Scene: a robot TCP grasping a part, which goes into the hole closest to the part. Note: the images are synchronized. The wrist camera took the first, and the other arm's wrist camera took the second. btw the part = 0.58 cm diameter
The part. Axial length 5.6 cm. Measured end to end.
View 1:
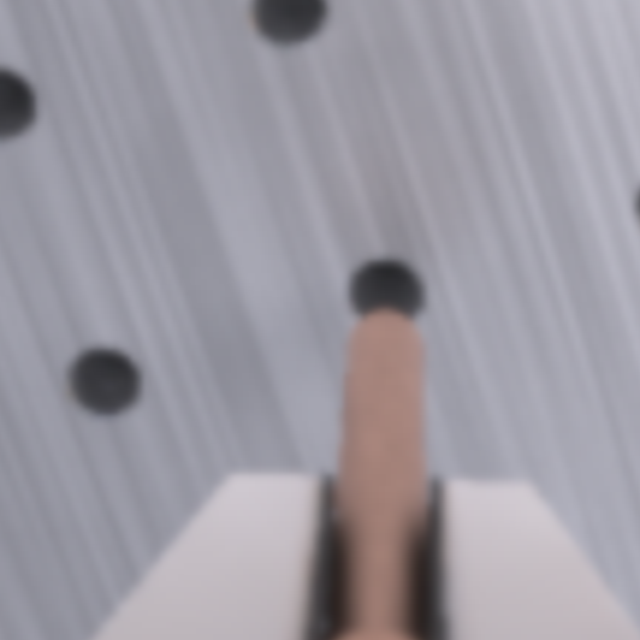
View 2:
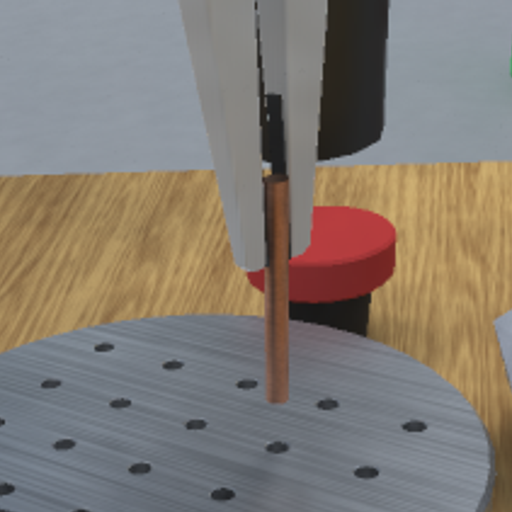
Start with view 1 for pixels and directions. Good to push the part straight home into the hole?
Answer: Yes. It's lined up and straight, so push it straight in.
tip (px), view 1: (385, 347)
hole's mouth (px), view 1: (385, 295)
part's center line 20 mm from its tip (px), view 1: (382, 439)
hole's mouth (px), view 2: (277, 446)
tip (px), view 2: (277, 398)
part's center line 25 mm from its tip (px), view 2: (276, 306)
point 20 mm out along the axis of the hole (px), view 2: (276, 376)
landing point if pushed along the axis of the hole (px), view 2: (277, 446)
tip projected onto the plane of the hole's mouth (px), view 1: (387, 295)
